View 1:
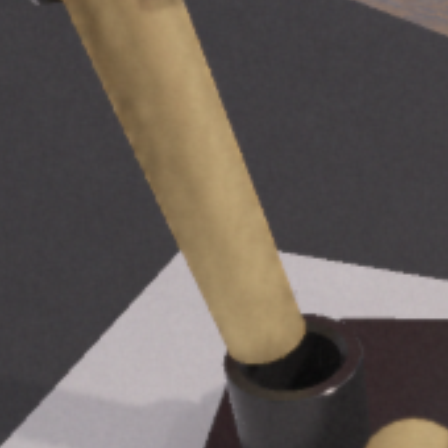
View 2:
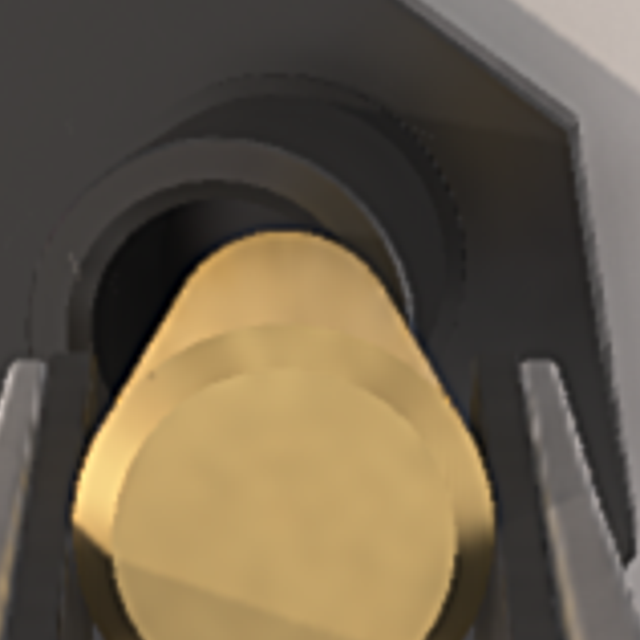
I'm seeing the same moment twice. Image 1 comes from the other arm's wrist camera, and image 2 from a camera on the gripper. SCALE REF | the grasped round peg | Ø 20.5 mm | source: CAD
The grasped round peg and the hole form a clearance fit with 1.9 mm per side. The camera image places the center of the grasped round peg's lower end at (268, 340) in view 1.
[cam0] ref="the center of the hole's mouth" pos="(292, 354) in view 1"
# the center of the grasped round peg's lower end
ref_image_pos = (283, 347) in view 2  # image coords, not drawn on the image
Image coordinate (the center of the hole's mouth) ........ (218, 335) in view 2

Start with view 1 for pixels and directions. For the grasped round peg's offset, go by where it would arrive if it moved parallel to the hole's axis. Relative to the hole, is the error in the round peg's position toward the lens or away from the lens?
Away from the lens

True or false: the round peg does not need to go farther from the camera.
True

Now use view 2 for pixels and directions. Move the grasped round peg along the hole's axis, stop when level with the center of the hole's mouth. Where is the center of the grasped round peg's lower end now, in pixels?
(288, 340)

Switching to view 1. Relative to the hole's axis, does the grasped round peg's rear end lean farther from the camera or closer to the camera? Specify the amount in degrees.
closer, 2.2°

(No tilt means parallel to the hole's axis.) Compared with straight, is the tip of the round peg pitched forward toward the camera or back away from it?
The tip is pitched back away from the camera.

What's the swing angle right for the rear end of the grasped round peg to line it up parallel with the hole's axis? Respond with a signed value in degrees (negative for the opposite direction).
9.4

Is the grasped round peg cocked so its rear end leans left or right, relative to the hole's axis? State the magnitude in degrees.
left, 9.4°

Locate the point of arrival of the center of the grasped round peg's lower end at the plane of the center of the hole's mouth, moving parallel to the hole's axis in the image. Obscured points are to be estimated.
(270, 350)

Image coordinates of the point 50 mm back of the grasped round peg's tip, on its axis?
(198, 176)

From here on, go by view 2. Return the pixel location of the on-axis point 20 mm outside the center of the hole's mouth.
(181, 379)

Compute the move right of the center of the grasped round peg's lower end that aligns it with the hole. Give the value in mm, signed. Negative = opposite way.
-6.4

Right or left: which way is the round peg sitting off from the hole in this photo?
right

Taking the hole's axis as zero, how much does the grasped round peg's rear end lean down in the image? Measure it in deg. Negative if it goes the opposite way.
-6.1
